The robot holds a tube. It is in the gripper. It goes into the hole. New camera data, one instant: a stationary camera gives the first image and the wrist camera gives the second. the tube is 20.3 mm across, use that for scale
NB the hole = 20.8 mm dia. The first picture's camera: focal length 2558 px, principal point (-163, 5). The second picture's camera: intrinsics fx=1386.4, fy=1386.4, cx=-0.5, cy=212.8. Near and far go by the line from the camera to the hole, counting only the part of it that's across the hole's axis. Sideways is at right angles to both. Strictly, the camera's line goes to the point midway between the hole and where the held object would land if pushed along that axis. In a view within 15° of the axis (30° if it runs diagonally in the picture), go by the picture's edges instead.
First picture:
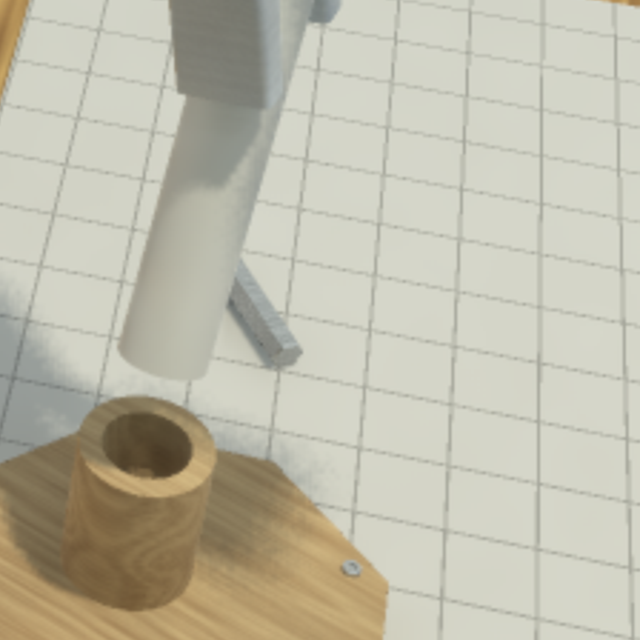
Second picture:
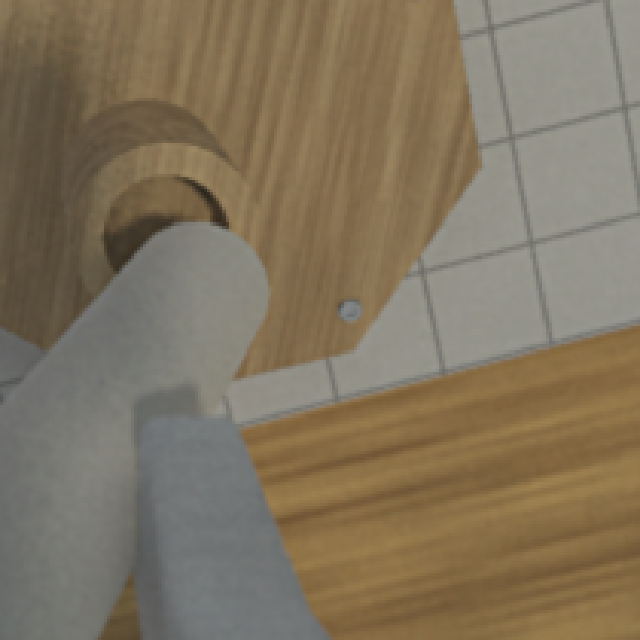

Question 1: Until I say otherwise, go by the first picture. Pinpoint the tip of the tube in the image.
(162, 358)
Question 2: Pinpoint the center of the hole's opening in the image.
(146, 445)
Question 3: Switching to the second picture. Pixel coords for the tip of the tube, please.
(198, 289)
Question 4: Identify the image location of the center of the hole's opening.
(165, 235)
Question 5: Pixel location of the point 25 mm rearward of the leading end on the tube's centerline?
(157, 349)
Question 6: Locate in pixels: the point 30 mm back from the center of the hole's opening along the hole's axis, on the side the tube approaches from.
(189, 294)
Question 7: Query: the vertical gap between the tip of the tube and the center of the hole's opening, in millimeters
28.6
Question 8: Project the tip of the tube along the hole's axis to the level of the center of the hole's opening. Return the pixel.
(174, 233)
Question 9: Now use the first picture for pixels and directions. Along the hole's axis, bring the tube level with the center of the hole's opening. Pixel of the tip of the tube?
(145, 450)
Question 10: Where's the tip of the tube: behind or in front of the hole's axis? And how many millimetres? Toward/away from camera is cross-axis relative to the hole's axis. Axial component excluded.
1.5 mm in front
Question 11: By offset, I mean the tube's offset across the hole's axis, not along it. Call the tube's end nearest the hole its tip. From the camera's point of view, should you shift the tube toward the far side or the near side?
The far side
